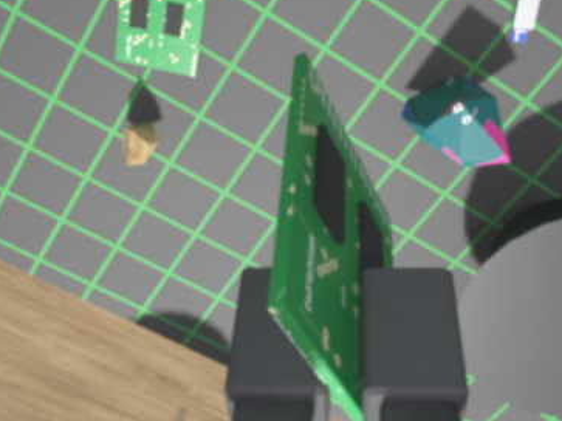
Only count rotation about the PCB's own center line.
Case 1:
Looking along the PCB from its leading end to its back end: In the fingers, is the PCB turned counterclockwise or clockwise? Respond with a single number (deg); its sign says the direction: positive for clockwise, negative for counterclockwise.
22
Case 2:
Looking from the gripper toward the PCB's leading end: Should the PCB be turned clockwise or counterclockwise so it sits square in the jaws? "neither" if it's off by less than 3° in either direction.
Clockwise
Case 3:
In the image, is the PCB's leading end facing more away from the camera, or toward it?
Away
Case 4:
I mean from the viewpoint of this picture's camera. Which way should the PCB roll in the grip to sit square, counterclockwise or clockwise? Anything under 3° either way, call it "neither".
Clockwise
